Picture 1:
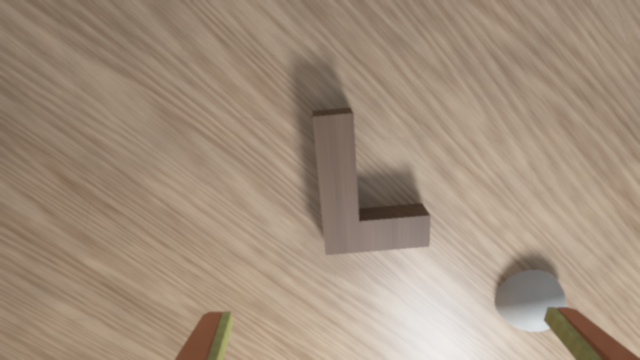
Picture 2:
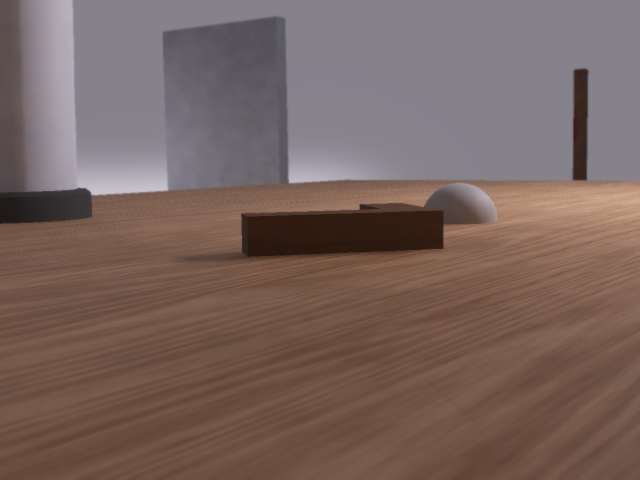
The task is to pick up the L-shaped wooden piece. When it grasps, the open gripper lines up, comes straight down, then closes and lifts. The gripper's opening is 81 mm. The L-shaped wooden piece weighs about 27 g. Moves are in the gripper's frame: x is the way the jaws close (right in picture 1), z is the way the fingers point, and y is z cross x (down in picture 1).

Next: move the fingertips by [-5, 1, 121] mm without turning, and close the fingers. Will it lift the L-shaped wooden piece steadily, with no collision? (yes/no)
yes

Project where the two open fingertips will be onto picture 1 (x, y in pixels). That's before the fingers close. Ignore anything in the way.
[268, 163] and [408, 162]

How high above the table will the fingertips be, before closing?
4 mm

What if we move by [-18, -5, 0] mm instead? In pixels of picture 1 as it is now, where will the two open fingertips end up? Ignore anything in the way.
[156, 300] and [477, 296]

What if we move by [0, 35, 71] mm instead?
[270, 266] and [438, 264]

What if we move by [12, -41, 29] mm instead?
[283, 134] and [557, 132]
